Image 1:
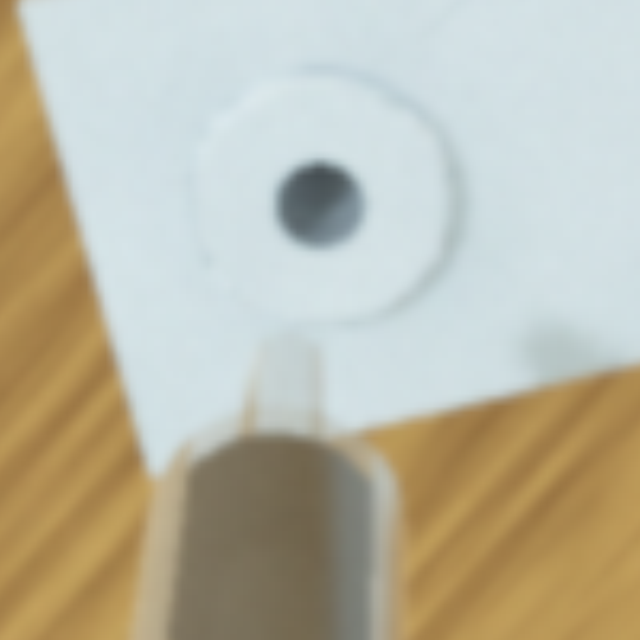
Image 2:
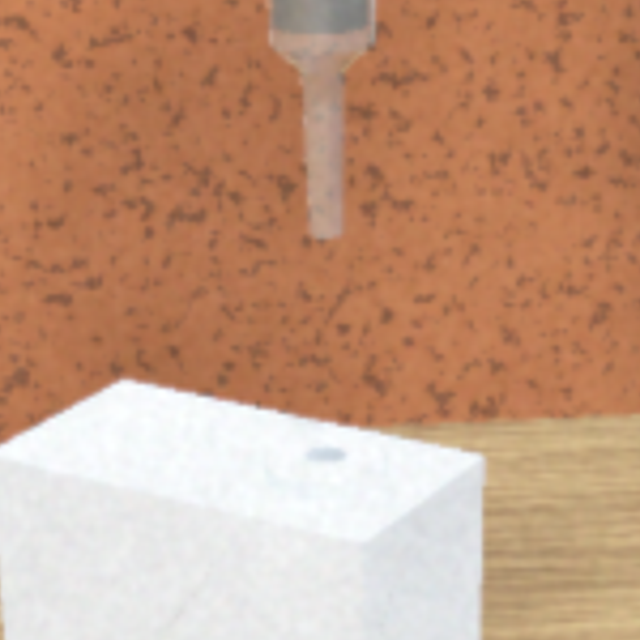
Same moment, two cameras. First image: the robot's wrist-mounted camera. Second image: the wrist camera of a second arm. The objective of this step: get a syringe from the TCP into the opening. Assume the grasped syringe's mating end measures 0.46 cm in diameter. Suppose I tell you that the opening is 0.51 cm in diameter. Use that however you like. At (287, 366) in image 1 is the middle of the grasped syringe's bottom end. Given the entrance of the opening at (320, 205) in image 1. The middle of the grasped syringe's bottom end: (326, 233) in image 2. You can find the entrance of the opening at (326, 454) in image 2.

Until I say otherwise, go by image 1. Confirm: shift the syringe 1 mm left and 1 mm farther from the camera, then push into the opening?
No. That move goes the wrong way. Move the syringe 1 mm right and 1 mm farther from the camera. Then guide it straight in.

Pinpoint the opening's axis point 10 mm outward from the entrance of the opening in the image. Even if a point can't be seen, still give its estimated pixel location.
(318, 266)

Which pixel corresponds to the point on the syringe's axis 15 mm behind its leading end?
(280, 478)

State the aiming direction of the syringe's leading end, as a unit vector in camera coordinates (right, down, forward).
[0.01, -0.21, 0.98]

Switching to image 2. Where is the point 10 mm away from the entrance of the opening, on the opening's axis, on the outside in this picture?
(325, 373)

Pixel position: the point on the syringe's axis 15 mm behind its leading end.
(323, 96)

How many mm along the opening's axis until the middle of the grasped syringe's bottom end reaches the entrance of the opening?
27 mm

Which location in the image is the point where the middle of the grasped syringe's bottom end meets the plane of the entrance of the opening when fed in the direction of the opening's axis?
(330, 459)

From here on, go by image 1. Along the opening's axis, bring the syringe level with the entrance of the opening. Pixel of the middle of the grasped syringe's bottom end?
(296, 193)
